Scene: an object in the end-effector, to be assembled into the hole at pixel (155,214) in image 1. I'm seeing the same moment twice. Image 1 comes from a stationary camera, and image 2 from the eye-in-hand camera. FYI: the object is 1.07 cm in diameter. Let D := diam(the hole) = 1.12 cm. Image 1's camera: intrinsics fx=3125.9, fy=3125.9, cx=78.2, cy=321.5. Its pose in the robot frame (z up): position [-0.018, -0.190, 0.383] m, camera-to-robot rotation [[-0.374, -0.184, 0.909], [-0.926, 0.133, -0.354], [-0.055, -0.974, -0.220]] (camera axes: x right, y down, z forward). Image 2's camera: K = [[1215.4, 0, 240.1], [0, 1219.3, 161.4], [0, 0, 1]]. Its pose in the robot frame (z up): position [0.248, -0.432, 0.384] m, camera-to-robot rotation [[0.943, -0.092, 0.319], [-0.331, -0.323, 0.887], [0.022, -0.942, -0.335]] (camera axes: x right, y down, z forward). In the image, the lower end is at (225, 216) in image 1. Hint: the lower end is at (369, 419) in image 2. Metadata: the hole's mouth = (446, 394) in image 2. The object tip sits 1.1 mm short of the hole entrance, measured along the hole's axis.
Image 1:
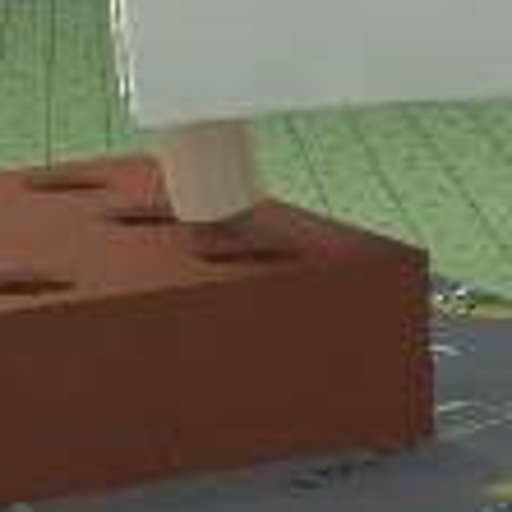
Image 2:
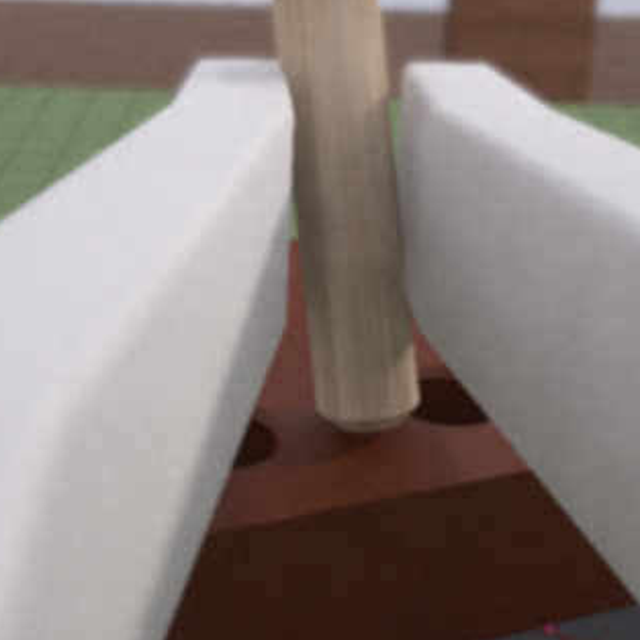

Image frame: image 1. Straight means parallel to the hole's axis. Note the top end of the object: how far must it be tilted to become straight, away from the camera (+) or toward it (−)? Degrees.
8.9°
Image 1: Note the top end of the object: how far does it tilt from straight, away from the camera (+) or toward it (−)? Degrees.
-8.9°
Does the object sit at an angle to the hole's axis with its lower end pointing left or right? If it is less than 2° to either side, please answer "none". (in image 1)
right
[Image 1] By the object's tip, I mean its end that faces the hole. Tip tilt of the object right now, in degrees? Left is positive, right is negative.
-12.3°
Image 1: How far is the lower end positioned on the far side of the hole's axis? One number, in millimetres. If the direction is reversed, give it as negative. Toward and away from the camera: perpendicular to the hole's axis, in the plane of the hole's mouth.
-8.8
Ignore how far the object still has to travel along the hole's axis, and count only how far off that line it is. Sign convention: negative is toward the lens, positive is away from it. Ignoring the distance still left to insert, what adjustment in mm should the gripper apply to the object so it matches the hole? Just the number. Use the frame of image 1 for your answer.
8.8
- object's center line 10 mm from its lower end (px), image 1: (202, 135)
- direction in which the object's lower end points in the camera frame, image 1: [0.27, 0.90, 0.35]
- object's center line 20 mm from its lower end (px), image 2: (349, 233)
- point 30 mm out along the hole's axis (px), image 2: (469, 138)
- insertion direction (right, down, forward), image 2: [-0.02, 0.94, 0.33]
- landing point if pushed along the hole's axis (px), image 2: (369, 428)
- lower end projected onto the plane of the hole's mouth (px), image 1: (225, 225)
